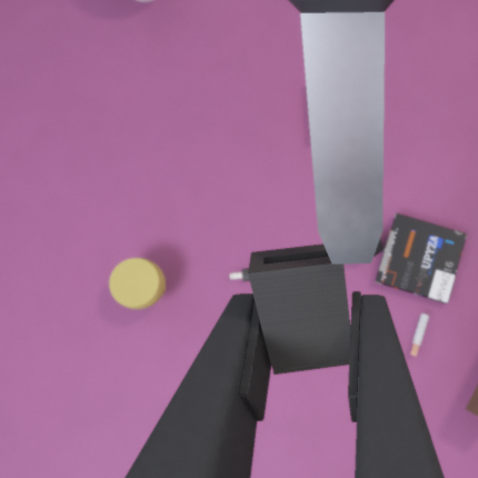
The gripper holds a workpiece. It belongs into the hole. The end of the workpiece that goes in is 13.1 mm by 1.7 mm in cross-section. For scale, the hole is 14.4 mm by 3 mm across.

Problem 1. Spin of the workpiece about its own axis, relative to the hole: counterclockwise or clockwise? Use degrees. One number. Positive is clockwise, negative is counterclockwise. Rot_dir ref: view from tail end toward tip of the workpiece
7
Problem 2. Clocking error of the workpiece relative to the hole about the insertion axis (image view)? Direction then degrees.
CW 7 deg
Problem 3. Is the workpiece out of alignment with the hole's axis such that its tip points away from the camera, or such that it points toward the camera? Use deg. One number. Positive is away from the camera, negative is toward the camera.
0
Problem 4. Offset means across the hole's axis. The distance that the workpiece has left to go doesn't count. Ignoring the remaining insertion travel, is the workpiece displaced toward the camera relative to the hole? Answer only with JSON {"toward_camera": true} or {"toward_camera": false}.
{"toward_camera": true}
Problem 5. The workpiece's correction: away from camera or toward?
Away from the camera.
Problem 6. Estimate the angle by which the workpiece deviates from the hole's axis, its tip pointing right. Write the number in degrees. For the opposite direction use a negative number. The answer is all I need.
-3
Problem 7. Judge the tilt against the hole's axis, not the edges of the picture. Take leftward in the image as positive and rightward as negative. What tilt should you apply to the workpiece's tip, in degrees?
-3°
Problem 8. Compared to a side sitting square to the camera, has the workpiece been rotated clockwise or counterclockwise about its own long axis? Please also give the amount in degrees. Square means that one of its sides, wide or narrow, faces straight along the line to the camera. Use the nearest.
clockwise, 2 degrees
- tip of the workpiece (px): [351, 262]
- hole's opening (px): [296, 256]
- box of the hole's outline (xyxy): [263, 249, 328, 264]
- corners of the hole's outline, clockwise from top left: [263, 257], [327, 249], [328, 256], [263, 264]
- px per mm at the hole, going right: 4.5
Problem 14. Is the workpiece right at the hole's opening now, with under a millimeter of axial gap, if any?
yes
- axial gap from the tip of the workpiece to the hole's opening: 0 mm
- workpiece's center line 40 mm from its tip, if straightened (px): [331, 54]
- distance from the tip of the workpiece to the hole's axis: 13 mm
